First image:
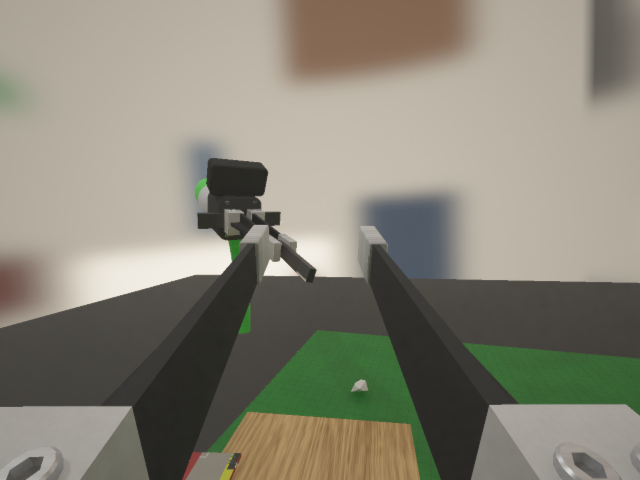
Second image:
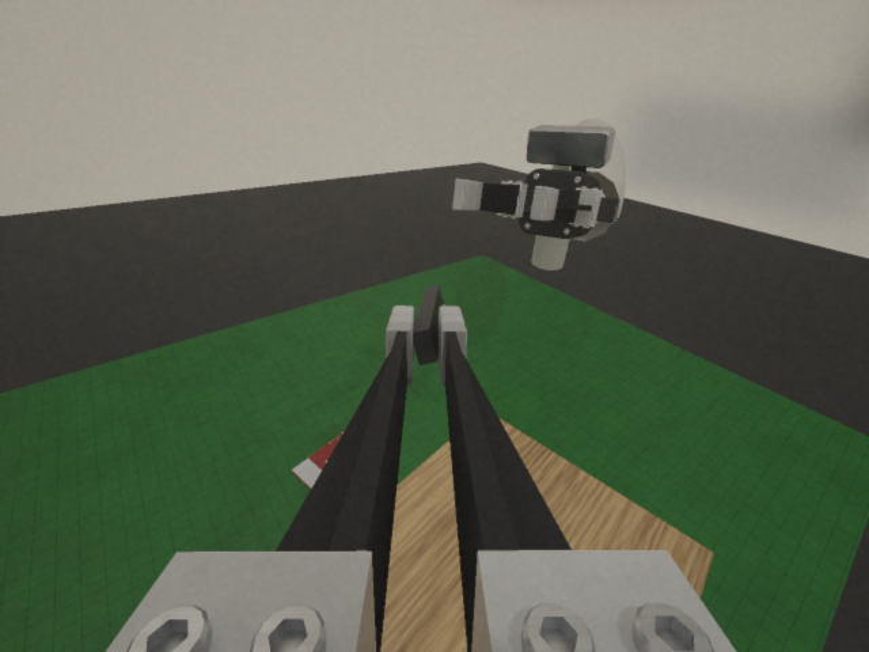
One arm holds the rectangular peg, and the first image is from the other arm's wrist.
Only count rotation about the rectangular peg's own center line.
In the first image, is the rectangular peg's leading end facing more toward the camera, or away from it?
Toward

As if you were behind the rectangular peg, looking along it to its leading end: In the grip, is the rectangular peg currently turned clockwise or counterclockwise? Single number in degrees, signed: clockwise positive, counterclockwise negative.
-15.1

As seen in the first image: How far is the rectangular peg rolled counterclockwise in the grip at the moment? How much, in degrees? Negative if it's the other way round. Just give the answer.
-15.1

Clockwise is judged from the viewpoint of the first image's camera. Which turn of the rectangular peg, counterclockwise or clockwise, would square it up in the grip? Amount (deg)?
Counterclockwise, 15.1°
